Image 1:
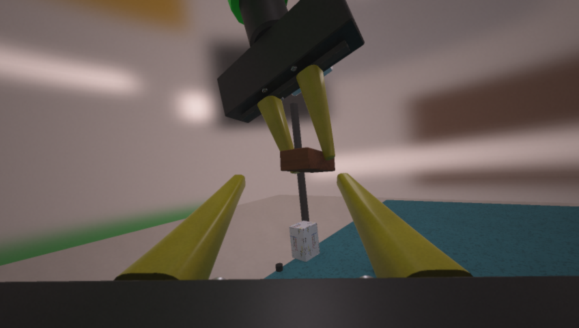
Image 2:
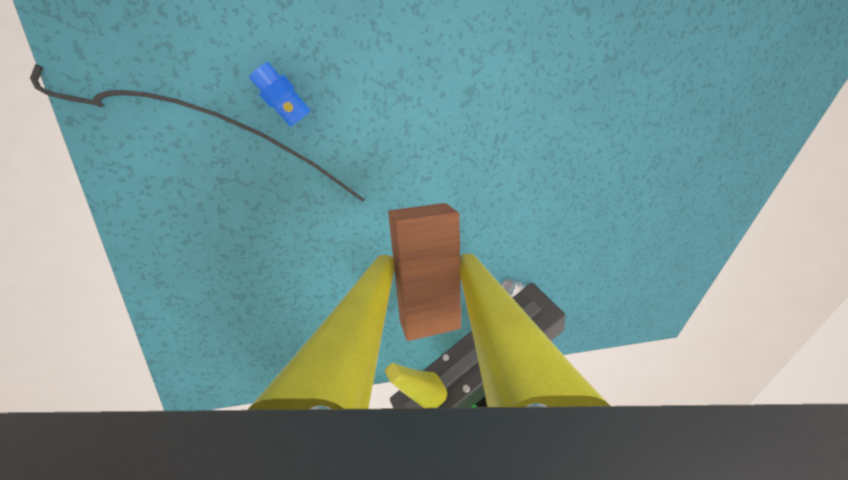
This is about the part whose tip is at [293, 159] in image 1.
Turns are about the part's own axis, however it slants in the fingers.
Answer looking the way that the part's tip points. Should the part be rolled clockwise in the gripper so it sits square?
yes
